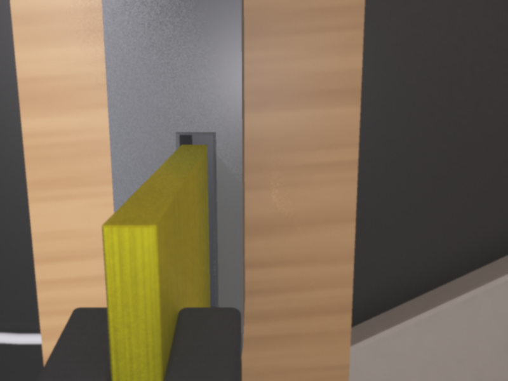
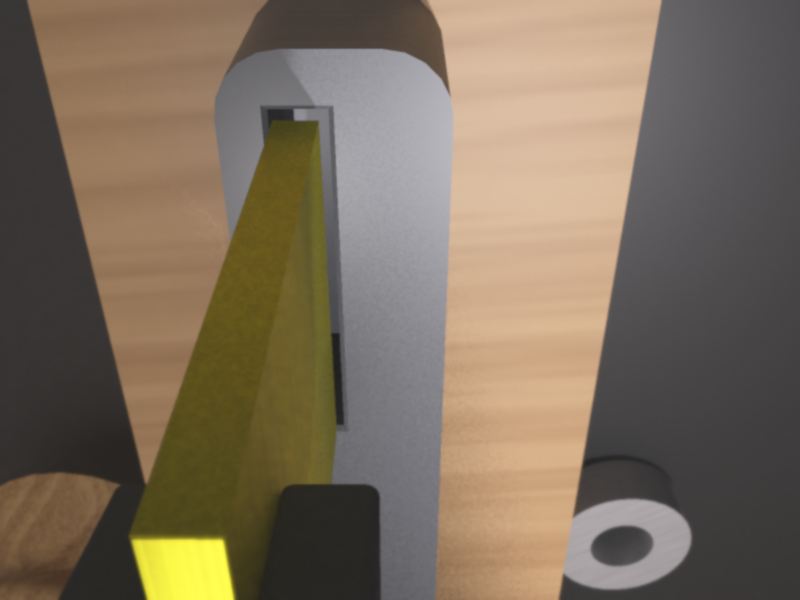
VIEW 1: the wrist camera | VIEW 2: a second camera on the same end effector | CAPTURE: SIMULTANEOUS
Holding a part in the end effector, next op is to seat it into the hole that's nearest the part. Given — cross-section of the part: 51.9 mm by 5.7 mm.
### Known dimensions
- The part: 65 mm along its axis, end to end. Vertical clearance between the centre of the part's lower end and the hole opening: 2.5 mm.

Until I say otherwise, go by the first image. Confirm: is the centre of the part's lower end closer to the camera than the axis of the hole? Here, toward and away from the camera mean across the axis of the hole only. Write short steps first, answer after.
The first image: leading end at (197, 254), hole at (198, 247)
The second image: leading end at (308, 294), hole at (310, 289)
Let g be the gap along the axis, d the offset away from the first image's camera, and s the offset to the right in the first image
s ≈ 0.2 mm
In the first image it looks 1.6 mm out along the axis: 0.33 g + 0.94 d = 1.6
In the second image it looks 0.7 mm out along the axis: 0.56 g - 0.82 d - 0.1 s = 0.7
Solving: g = 2.5 mm, d = 0.8 mm
Answer: no

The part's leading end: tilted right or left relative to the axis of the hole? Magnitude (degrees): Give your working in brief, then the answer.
Leading end at (197, 254)
50 mm back along its center line: (161, 371)
If it were straight, that would be at (160, 370)
The difference has a component of 1.8 px right
At about 7.03 px/mm, that's 1.8 / 7.03 = 0.3 mm
Its tail end leans asin(0.3 / 50) = 0° that way
Answer: 0°

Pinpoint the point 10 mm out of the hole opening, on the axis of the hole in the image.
(193, 262)

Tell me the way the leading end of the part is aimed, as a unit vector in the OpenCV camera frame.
[0.00, -0.22, 0.98]

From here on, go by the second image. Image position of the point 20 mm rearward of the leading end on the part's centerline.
(292, 386)

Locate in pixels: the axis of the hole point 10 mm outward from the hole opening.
(303, 330)

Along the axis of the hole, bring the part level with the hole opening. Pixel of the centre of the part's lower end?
(310, 284)

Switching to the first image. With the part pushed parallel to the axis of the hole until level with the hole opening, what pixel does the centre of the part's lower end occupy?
(198, 251)
